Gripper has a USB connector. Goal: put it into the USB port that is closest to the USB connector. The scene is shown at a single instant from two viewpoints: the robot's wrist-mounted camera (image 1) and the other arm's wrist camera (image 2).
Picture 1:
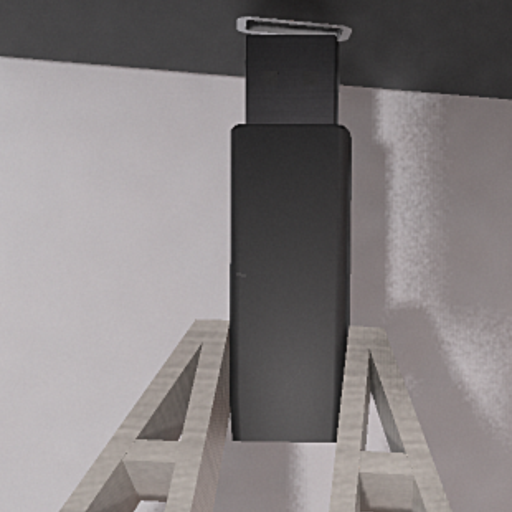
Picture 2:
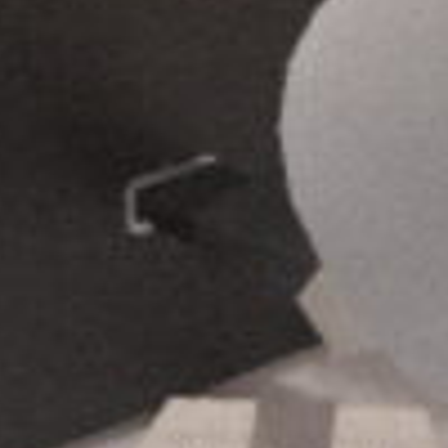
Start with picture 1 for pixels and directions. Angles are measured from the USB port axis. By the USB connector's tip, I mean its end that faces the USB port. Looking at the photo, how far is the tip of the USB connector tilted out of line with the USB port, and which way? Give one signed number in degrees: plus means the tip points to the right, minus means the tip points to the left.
-2°
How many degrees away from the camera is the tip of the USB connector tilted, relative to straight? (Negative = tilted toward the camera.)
3°
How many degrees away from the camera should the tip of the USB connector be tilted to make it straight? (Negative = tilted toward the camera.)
-3°
